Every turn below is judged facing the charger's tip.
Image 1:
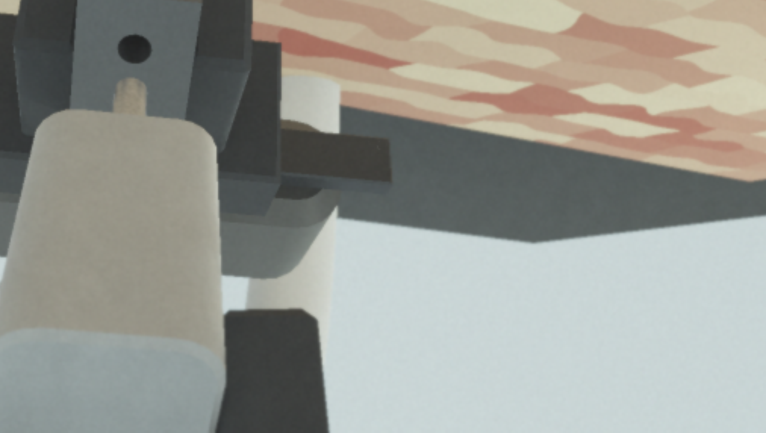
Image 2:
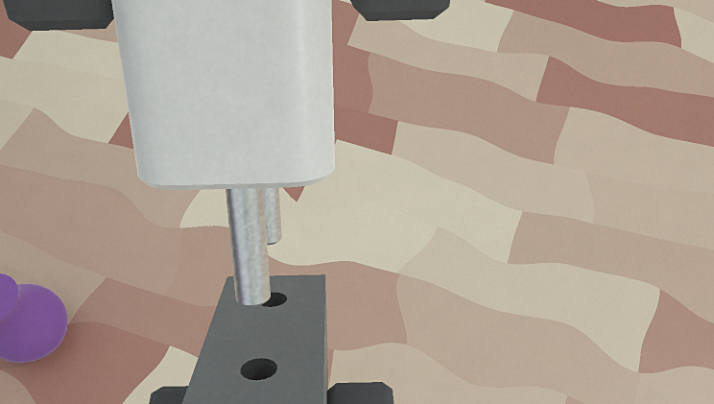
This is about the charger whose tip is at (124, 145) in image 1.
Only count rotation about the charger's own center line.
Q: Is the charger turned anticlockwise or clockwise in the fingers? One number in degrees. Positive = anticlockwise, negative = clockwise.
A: 8.0

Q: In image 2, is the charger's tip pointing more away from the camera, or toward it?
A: Away
